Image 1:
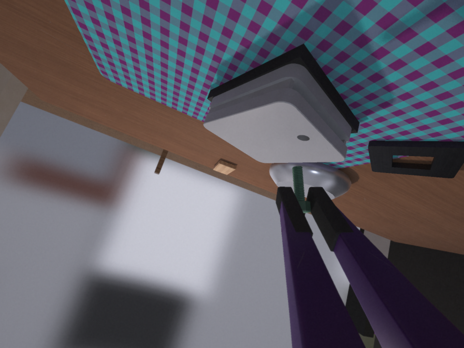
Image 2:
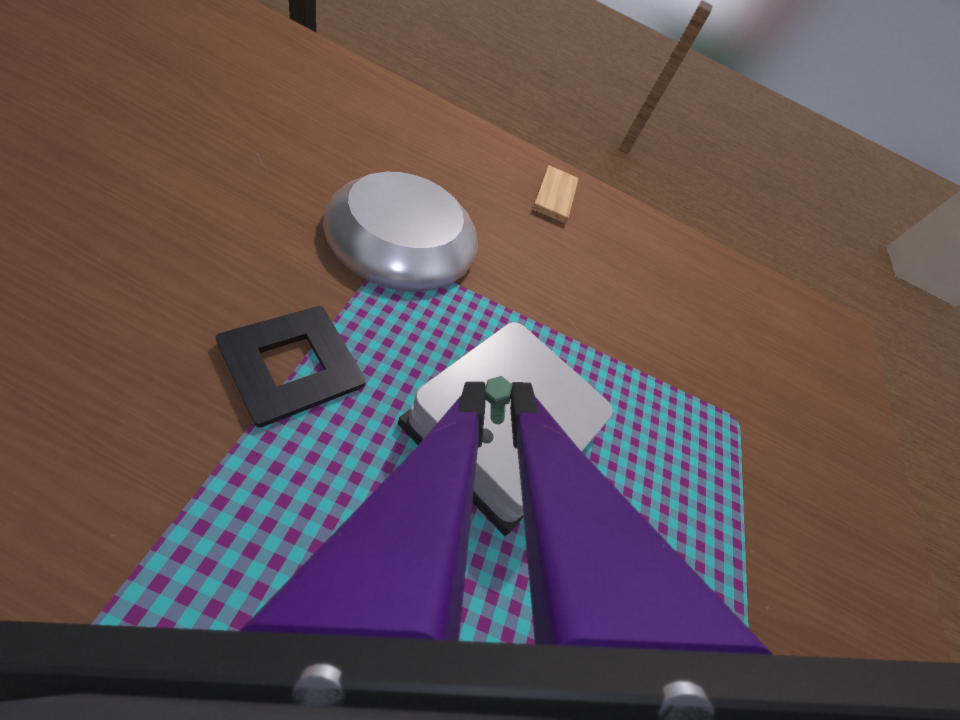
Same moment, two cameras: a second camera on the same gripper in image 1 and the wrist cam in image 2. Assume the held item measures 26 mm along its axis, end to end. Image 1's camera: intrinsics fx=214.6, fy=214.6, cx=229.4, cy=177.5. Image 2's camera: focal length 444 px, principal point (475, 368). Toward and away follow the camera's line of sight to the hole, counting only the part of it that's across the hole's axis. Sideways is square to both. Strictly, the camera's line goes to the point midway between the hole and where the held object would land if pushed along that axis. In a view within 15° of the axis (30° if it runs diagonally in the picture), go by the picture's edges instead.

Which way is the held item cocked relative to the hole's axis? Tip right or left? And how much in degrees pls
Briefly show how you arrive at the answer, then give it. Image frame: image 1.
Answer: Tip at (297, 167)
20 mm back along its center line: (300, 201)
If it were straight, that would be at (288, 199)
The difference has a component of 11.3 px right
At about 1.86 px/mm, that's 11.3 / 1.86 = 6.1 mm
Its rear end leans asin(6.1 / 20) = 18° that way, so its tip points left
=> 18 deg left
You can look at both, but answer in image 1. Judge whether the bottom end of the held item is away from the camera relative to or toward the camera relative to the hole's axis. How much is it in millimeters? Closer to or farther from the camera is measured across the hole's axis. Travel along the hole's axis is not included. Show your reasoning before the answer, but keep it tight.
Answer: Image 1: tip at (297, 167), hole at (303, 138)
Image 2: tip at (497, 418), hole at (485, 435)
Let g be the gap along the axis, d the offset away from image 1's camera, and s the offset to the right in image 1
s ≈ 0.9 mm
In image 1 it looks 17.1 mm out along the axis: 0.9 g + 0.44 d = 17.1
In image 2 it looks 0.0 mm across the axis (right is positive): -0.67 d - 0.74 s = 0.0
Solving: g = 19.5 mm, d = -1.0 mm
=> 1.0 mm toward
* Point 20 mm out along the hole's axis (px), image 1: (295, 168)
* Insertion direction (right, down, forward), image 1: [0.30, -0.93, 0.19]
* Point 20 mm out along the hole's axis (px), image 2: (499, 415)
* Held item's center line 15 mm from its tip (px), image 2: (498, 401)
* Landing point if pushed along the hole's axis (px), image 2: (484, 438)
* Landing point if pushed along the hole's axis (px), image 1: (304, 137)
